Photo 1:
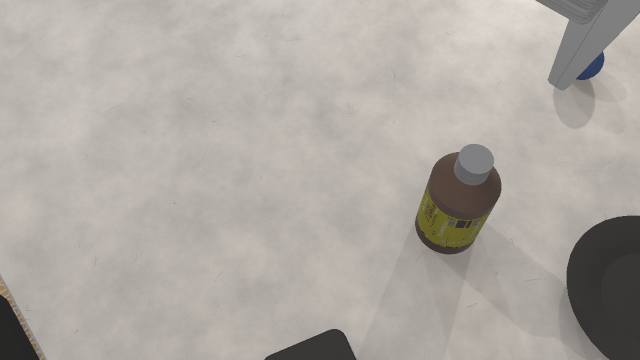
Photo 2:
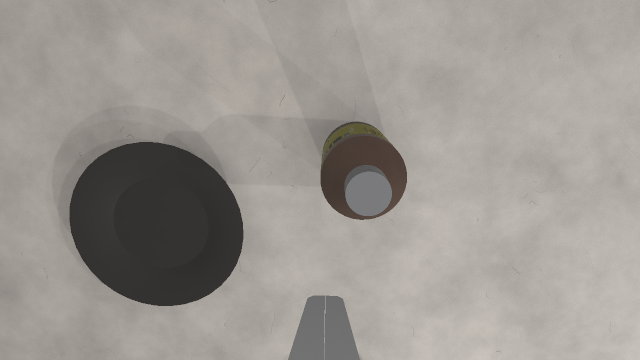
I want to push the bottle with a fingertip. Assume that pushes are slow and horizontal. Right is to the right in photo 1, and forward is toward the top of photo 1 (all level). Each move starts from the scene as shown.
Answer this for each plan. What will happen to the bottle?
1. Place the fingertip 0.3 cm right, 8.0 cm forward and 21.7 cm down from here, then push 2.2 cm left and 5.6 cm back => It slides along, and stays upright.
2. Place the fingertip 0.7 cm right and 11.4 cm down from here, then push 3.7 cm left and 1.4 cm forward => It starts to tip over.
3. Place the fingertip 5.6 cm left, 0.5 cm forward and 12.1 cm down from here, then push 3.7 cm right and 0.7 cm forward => It starts to tip over.
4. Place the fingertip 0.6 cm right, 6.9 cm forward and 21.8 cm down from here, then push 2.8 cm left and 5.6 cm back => It slides along, and stays upright.
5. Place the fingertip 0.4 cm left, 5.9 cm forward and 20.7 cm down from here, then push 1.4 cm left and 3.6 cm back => It slides along, and stays upright.
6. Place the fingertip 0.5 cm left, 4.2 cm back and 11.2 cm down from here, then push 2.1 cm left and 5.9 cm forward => It starts to tip over.
